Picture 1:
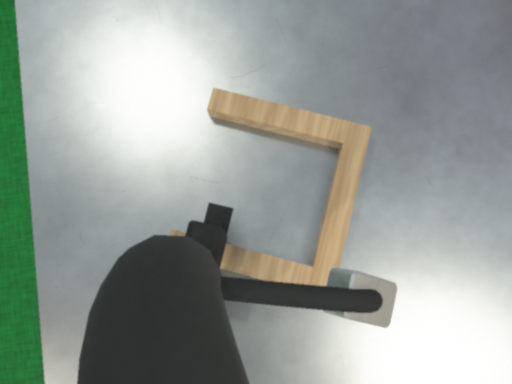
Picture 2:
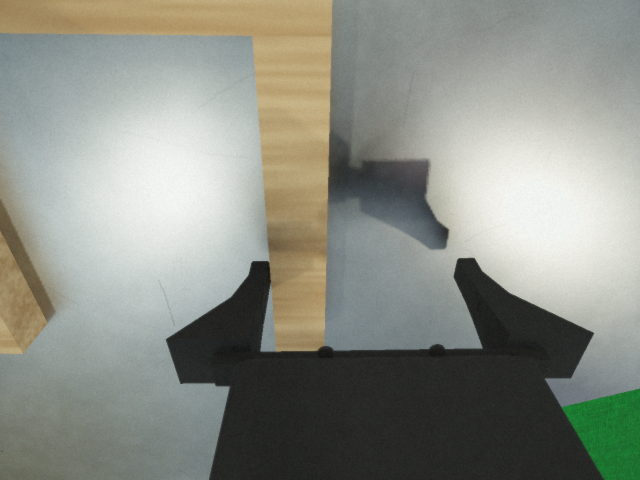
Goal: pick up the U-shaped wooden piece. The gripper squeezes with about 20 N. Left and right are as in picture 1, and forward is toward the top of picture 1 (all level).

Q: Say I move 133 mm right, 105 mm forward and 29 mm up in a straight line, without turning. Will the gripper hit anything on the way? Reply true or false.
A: false
